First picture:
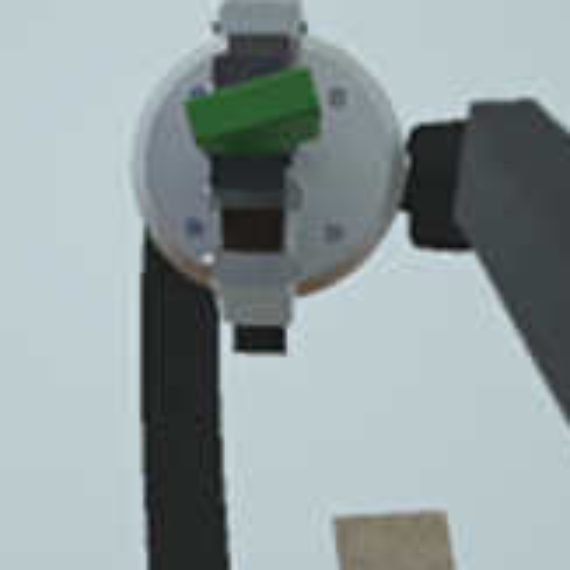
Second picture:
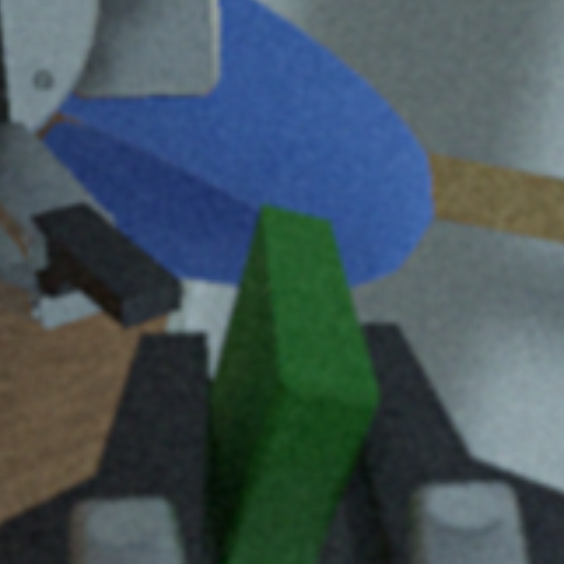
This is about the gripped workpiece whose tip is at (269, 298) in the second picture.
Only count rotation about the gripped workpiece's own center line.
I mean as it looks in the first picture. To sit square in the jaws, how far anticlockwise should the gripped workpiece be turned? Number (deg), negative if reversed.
-17
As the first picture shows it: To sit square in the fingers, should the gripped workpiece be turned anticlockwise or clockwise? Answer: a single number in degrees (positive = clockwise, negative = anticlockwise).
17
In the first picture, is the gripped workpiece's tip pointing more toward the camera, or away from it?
toward
